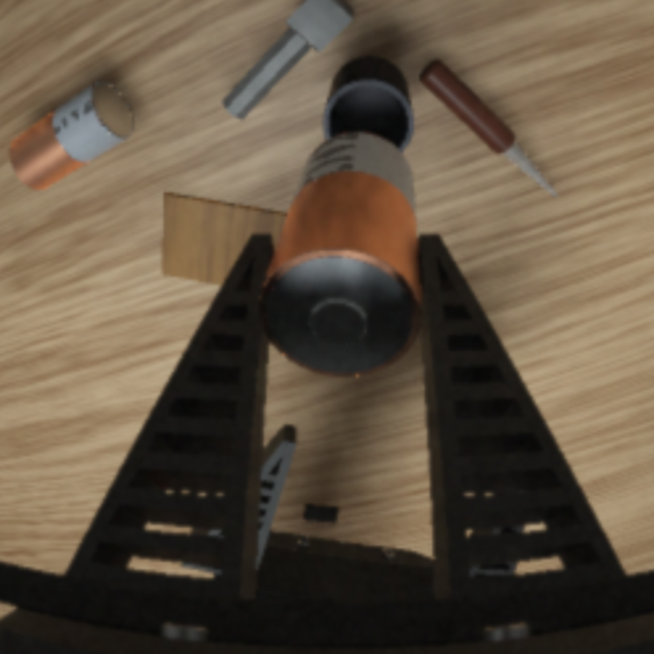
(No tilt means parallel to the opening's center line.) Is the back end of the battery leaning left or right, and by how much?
Left, 2°
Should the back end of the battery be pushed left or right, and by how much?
Right, 2°
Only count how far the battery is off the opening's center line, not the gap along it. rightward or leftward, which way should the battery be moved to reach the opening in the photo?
rightward
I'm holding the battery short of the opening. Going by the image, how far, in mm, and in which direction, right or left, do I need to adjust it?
2 mm, right
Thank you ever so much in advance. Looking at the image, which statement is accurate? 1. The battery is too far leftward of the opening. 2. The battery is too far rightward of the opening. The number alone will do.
1
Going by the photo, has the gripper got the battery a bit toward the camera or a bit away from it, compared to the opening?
A bit toward the camera, 6 mm.
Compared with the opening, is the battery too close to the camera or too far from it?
Too close
